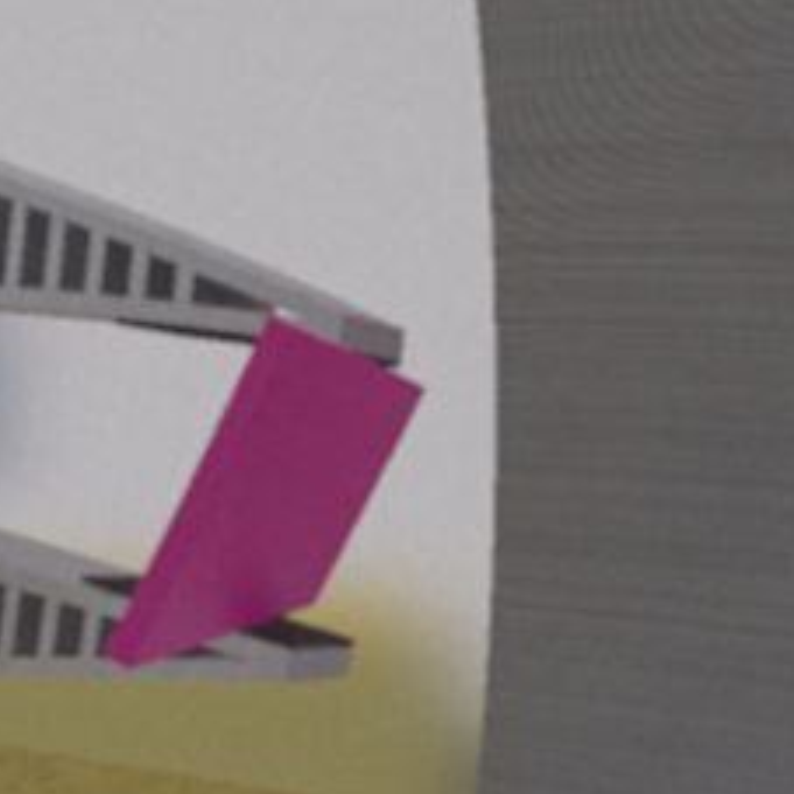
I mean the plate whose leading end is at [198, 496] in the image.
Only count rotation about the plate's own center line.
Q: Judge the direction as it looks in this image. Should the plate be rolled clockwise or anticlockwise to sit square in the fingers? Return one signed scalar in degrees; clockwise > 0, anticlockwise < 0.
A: -18
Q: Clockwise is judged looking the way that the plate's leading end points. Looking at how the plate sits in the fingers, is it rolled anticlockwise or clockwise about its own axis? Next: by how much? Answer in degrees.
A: 18 deg anticlockwise
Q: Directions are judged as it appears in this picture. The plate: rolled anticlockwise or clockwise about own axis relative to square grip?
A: clockwise
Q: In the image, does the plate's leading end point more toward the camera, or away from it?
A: toward
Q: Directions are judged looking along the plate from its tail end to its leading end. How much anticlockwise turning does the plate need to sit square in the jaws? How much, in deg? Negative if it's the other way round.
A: -18
